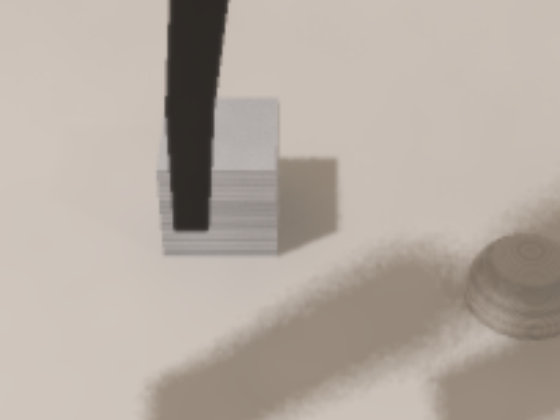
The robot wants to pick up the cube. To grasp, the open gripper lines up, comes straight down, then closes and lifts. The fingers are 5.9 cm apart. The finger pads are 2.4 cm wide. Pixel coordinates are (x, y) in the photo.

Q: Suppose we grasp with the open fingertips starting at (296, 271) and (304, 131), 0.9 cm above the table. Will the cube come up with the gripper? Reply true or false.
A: true
